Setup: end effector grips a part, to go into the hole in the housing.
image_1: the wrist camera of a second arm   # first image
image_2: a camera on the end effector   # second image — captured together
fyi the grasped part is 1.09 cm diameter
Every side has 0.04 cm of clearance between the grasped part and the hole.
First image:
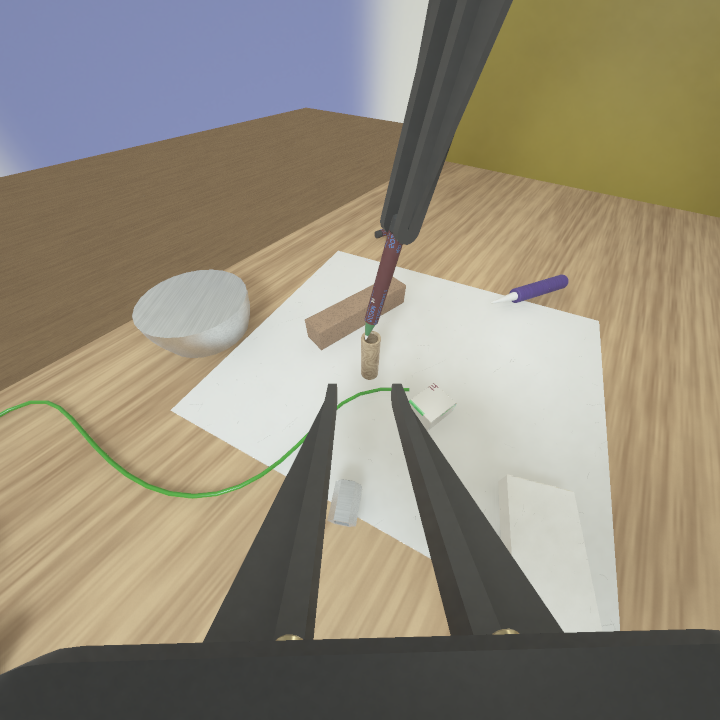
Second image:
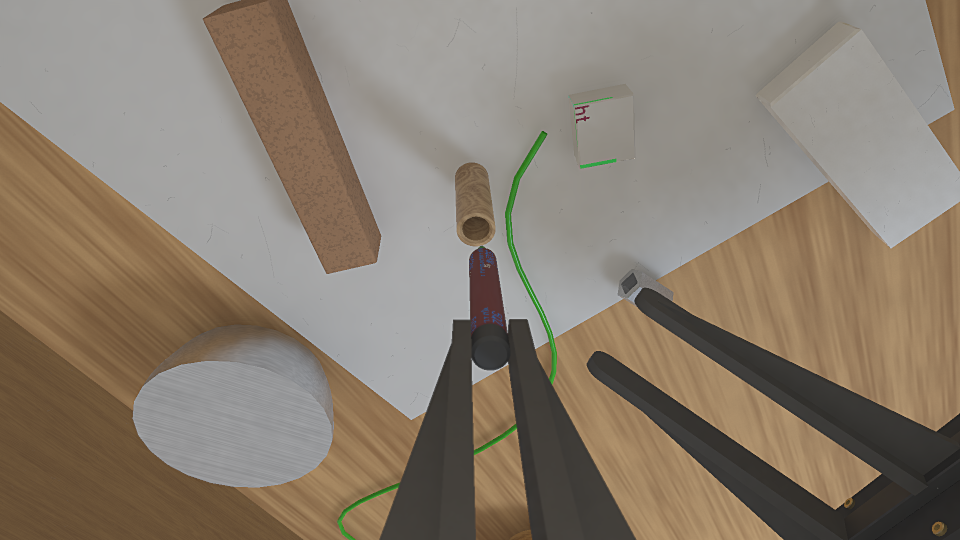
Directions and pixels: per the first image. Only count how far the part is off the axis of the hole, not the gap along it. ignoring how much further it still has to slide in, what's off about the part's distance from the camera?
it's too close
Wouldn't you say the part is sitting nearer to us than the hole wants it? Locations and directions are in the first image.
Yes
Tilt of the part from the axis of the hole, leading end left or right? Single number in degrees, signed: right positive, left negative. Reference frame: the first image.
-12
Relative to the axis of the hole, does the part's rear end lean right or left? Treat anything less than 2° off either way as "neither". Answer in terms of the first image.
Right
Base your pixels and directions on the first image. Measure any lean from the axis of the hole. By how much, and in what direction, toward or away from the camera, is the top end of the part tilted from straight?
8° away from the camera
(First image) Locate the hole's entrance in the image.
(371,337)
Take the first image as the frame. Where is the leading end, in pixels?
(365,339)
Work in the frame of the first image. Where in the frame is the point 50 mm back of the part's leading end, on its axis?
(382,284)
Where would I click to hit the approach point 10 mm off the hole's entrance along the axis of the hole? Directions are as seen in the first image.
(371,329)
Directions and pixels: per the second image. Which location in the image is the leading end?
(481,246)
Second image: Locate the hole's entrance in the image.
(476,229)
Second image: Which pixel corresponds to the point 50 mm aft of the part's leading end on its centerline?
(485,291)
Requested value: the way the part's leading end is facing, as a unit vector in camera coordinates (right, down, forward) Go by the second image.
[-0.03, -0.35, 0.93]
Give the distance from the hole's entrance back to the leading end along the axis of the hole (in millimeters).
3 mm
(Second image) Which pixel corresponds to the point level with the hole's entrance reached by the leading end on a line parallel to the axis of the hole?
(481,242)
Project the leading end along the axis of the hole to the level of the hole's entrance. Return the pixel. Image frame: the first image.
(365,341)
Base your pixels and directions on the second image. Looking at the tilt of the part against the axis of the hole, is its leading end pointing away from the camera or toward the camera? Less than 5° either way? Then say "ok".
Away
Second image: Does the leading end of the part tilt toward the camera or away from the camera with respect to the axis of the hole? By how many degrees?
Away, 14°
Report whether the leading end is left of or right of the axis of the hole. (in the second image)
Right
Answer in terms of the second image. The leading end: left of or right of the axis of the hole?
Right
